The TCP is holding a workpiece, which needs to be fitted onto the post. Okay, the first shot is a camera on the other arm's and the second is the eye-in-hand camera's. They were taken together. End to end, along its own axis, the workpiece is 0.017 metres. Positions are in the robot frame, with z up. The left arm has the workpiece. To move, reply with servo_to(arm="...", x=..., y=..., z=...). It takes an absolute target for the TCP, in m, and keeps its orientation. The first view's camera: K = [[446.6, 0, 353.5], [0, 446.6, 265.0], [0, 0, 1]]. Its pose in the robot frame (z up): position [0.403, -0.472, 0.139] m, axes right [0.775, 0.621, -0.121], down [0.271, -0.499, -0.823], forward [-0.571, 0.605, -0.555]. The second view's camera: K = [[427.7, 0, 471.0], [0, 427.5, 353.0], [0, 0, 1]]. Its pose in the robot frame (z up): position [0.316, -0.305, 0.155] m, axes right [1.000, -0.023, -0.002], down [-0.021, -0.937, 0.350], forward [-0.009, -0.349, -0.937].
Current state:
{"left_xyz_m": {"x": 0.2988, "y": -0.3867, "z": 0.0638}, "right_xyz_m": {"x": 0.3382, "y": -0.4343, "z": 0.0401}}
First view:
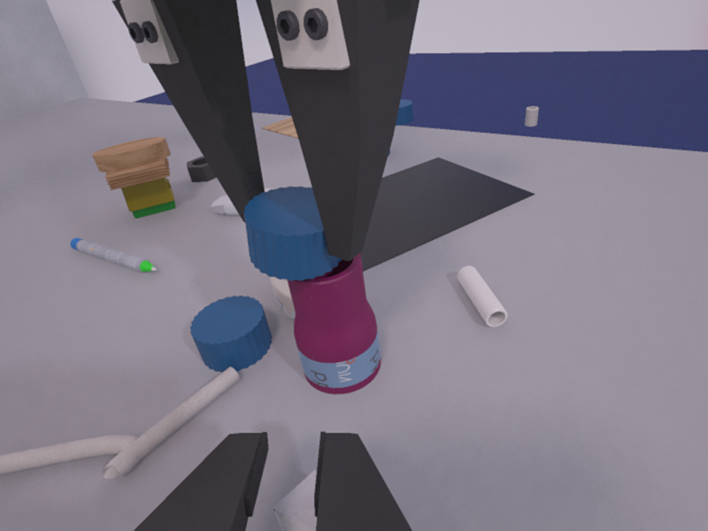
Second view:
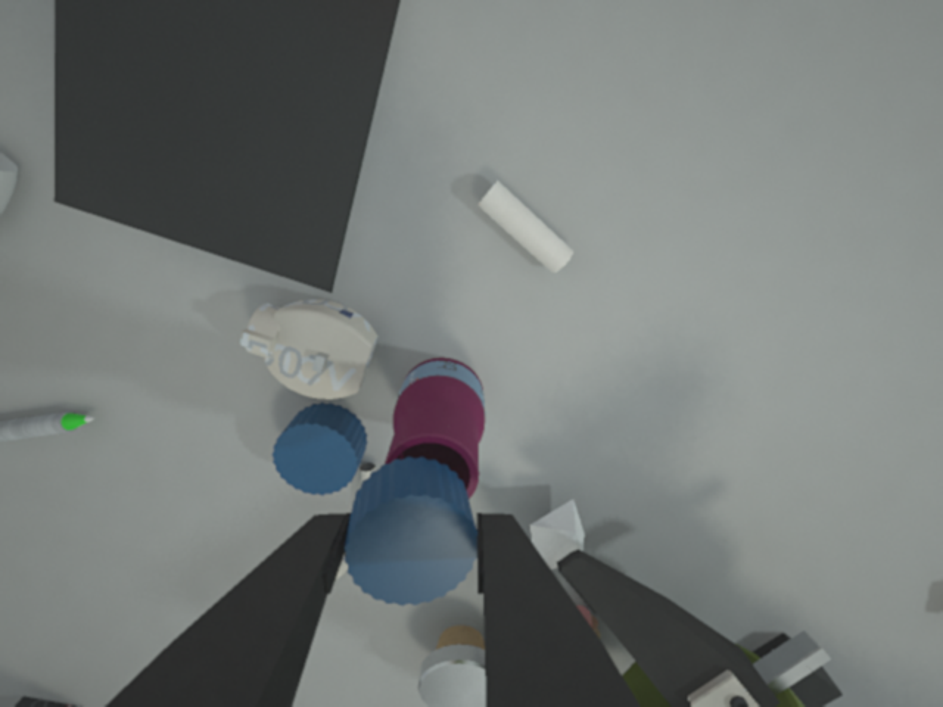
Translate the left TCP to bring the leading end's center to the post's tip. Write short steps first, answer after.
Now at {"x": 0.2988, "y": -0.3867, "z": 0.0638}
Move by {"x": 0.0053, "y": 0.0064, "z": -0.0057}
x: 0.2988 + 0.0053 = 0.3041
y: -0.3867 + 0.0064 = -0.3803
z: 0.0638 - 0.0057 = 0.0581
Answer: servo_to(arm="left", x=0.3041, y=-0.3803, z=0.0581)
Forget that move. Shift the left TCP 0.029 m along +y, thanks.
servo_to(arm="left", x=0.2988, y=-0.3577, z=0.0638)
